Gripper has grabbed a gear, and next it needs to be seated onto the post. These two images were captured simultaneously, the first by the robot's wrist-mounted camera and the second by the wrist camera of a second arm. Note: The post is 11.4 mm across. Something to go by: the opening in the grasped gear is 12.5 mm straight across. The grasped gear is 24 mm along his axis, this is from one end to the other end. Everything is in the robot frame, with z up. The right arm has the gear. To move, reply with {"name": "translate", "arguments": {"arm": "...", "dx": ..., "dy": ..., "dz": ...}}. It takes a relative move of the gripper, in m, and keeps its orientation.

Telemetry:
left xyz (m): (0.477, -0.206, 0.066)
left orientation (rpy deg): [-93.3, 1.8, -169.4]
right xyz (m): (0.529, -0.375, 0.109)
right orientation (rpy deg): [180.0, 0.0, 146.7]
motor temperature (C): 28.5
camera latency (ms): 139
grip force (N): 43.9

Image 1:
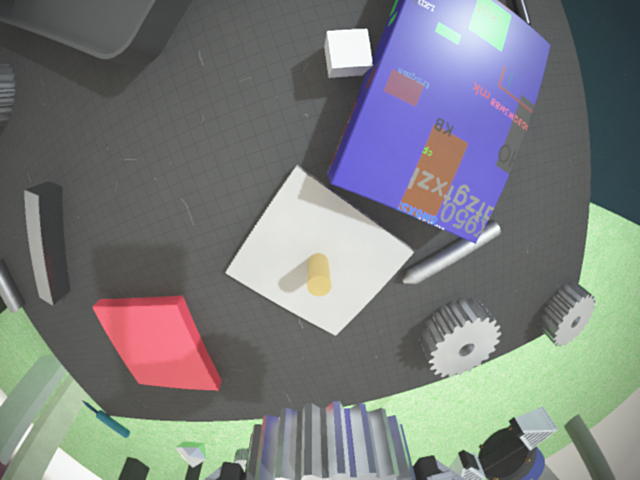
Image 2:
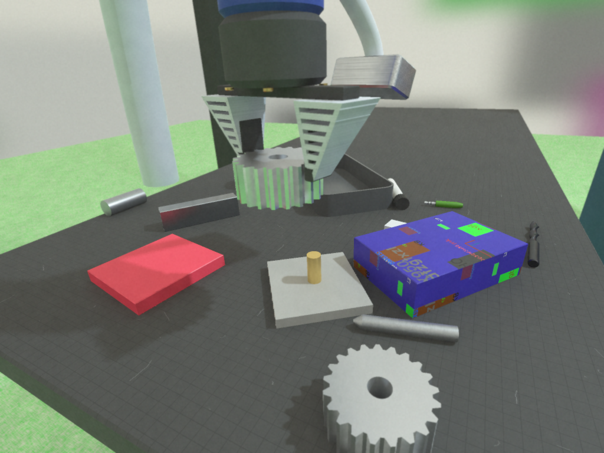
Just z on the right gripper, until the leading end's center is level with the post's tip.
{"name": "translate", "arguments": {"arm": "right", "dx": 0.000, "dy": 0.000, "dz": -0.061}}
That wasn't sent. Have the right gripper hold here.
{"name": "translate", "arguments": {"arm": "right", "dx": 0.000, "dy": 0.000, "dz": 0.000}}
